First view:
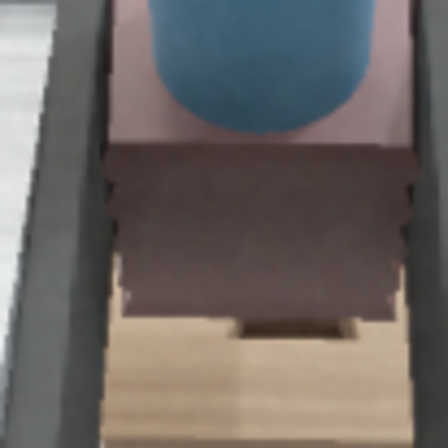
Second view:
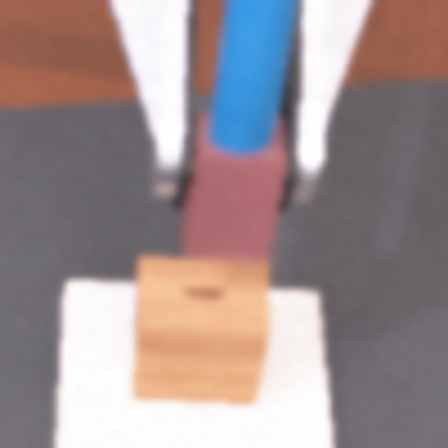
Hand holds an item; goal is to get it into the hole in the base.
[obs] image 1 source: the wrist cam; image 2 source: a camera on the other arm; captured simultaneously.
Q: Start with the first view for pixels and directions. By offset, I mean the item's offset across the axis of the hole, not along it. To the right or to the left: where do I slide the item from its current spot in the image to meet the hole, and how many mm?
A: To the right, 1.9 mm

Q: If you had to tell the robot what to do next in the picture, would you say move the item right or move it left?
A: I'd say move it right.

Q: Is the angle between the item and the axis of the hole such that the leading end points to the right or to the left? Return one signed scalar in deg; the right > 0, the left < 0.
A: 0

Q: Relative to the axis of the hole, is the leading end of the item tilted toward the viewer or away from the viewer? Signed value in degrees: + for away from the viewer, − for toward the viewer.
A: 1
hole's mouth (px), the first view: (292, 316)
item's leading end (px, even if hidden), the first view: (260, 260)
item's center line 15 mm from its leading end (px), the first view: (260, 146)
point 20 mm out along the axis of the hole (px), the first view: (300, 172)
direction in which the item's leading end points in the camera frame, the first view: [0.01, 0.44, 0.90]
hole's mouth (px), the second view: (204, 292)
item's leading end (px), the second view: (221, 257)
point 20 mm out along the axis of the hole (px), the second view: (217, 205)
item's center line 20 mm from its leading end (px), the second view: (236, 164)
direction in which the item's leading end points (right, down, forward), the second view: [0.02, 0.64, 0.77]
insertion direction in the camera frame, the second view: [0.03, 0.63, 0.78]
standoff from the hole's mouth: 8.3 mm
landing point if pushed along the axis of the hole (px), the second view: (216, 292)
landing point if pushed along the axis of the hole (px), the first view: (259, 315)
